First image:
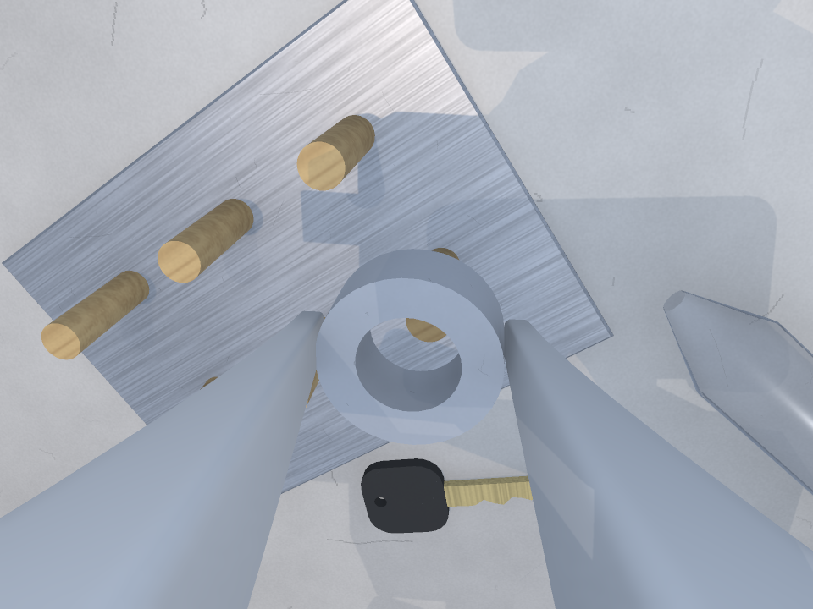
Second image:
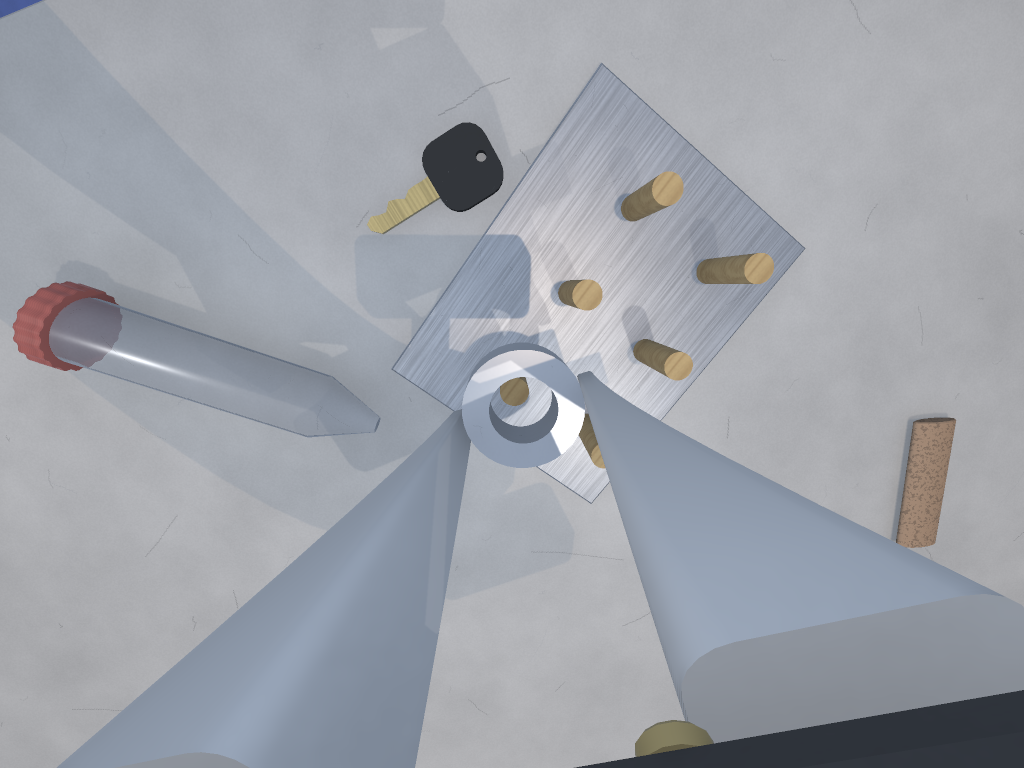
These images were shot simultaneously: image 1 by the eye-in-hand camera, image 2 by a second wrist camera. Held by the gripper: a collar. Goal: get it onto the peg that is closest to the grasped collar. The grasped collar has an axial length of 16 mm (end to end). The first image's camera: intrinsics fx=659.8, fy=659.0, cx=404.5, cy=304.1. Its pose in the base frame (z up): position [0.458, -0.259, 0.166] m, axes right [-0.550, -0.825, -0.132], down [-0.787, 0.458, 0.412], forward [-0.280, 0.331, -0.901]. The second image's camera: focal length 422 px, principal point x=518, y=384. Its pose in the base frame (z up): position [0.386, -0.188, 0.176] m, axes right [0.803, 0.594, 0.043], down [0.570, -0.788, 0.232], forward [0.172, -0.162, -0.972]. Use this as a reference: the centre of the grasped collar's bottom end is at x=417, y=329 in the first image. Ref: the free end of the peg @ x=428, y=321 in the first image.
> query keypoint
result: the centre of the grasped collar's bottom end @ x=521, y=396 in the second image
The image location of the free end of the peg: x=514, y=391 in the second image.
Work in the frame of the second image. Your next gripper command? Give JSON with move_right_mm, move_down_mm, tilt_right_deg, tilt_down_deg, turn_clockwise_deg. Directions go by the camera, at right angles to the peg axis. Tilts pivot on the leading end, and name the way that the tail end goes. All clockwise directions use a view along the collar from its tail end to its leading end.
{"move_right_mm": -2.0, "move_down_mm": -0.3, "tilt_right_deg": 0, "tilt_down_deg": 0, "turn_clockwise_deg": 0}
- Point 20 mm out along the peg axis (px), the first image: x=418, y=367
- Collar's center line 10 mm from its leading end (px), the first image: x=411, y=351
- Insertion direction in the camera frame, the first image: [0.13, -0.41, 0.90]
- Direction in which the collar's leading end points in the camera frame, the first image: [0.13, -0.41, 0.90]
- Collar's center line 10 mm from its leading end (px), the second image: x=522, y=405
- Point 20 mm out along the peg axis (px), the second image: x=516, y=408
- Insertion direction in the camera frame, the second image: [-0.04, -0.23, 0.97]
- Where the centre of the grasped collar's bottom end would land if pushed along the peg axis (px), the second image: x=520, y=392
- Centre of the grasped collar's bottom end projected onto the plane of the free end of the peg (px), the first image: x=420, y=317
